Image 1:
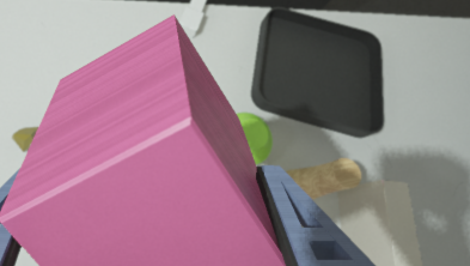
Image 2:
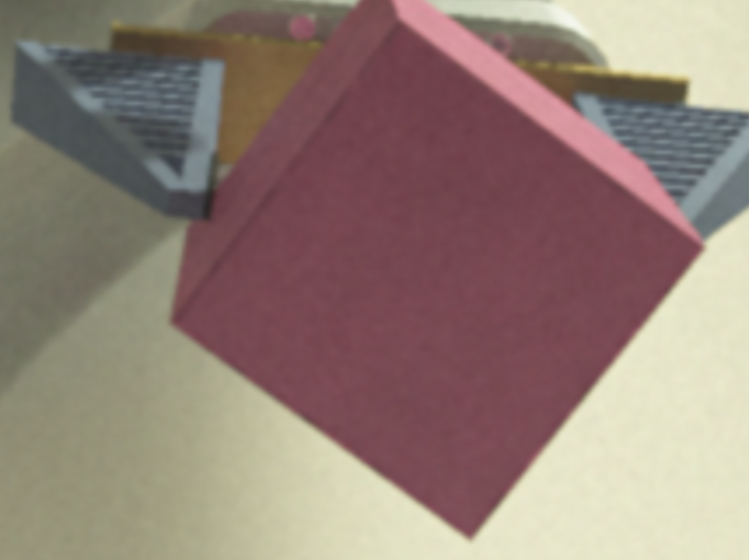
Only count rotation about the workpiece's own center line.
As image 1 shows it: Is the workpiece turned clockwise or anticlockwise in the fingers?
Anticlockwise
